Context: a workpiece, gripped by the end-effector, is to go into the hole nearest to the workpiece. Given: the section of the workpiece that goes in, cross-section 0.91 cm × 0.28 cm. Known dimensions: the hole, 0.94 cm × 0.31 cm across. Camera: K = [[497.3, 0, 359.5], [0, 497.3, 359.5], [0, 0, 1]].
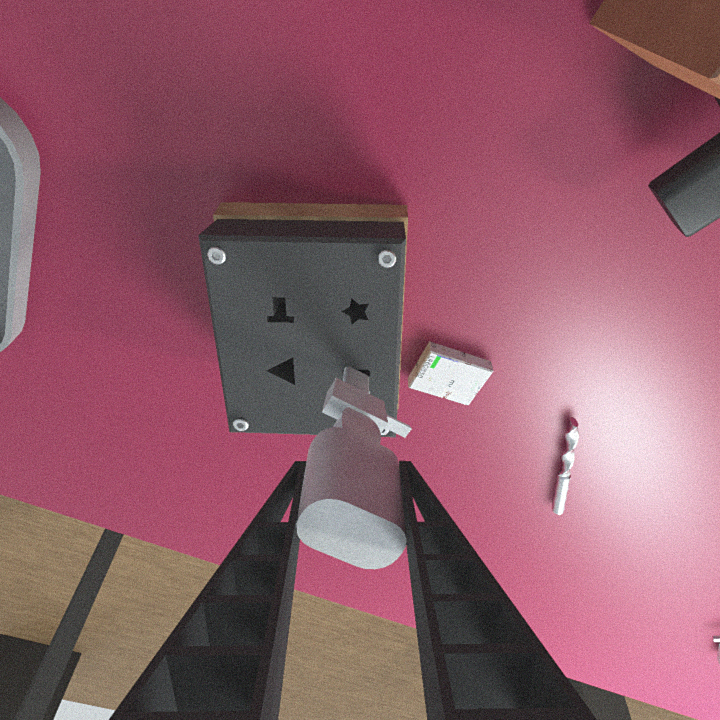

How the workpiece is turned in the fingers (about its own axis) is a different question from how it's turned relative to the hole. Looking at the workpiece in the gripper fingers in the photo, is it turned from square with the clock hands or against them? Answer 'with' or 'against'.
with

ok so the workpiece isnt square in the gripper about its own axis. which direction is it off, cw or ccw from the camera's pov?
cw

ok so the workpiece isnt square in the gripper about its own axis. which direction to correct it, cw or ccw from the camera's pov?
ccw

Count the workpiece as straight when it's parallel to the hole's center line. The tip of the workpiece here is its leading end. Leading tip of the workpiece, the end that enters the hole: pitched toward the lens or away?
Away

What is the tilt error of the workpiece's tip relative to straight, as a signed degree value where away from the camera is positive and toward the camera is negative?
+4°

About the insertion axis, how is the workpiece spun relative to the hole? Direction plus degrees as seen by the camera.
CW 29°

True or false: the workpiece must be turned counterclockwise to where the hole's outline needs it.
True

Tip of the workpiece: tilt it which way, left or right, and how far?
2° to the right

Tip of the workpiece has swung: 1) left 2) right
1
